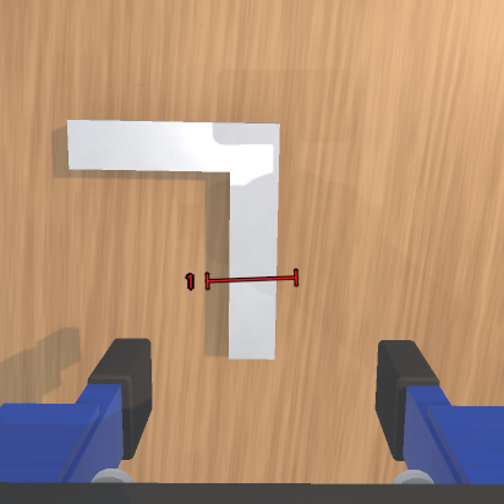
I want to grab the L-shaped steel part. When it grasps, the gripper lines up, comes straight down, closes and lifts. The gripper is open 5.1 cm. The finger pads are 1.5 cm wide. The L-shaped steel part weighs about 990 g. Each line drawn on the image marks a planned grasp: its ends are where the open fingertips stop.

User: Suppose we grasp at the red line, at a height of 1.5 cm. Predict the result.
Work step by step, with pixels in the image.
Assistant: Open fingertips: (207, 281) and (296, 277)
Way in: clear.
The fingers overlap it by 0.6 cm from their tips.
Width at the pads: 2.7 cm
Once gripped, the pads press on it head-on.
Weight: about 990 g
Center of mass: (215, 203), 4.9 cm horizontally from the middle of where it's gripped
That's more twist than the pads can resist.
Answer: It swings in the fingers, since they grip too far from its center of mass.
